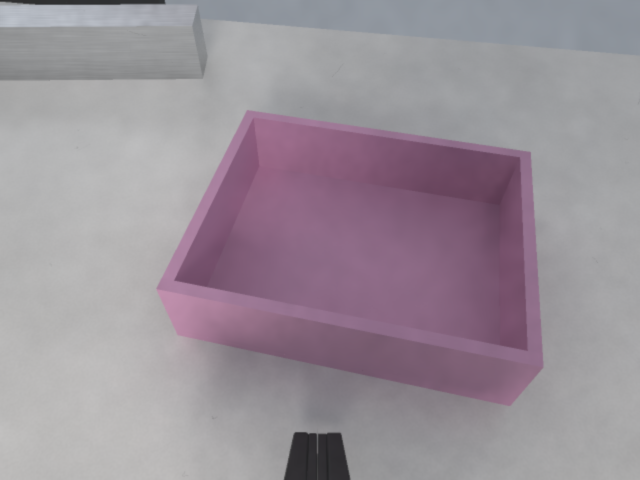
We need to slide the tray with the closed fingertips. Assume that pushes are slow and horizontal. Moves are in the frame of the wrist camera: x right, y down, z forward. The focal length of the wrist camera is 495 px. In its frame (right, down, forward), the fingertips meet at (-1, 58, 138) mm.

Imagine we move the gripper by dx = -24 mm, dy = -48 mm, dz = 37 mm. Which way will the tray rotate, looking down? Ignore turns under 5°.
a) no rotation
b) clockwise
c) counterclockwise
b

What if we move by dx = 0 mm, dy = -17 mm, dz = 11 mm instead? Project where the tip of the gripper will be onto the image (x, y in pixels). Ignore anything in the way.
(317, 377)
